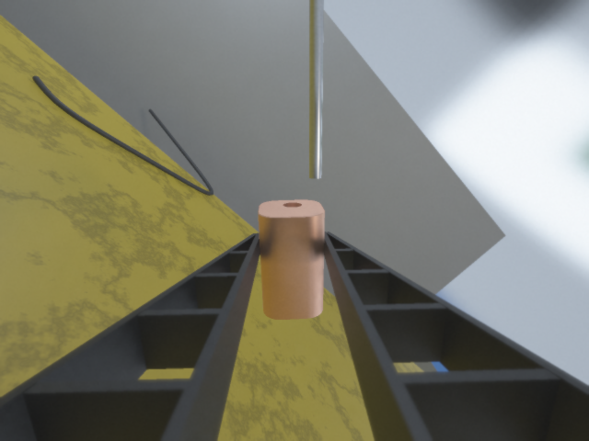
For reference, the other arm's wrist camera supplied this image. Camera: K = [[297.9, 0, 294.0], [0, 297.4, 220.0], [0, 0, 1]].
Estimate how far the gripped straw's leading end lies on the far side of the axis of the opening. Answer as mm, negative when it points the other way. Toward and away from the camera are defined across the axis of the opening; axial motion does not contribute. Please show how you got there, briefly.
Tip at (315, 177), opening at (292, 204)
Gap along the axis ≈ 13.8 mm
Pushed straight in, it lands at (314, 210)
Its miss has a component of 5.5 px to the near side
Scale that way ≈ 0.6 px/mm
Offset = 5.5 / 0.6 = 9.2 mm
Answer: -9.2
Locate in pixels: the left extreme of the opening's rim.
(283, 204)
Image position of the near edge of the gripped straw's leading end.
(315, 178)
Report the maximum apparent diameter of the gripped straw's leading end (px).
12 px
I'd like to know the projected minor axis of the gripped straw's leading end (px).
2 px
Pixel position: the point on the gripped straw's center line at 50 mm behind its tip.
(316, 38)
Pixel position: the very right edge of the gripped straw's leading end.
(321, 177)
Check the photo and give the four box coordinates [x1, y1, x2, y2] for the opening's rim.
[283, 202, 302, 207]
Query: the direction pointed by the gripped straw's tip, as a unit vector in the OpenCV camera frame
[0.01, 0.95, 0.30]
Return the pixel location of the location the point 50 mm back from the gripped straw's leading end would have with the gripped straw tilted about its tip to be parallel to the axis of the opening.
(316, 38)
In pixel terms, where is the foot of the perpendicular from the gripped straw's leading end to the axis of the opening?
(292, 174)
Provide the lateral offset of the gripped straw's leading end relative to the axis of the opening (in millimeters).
13.3 mm
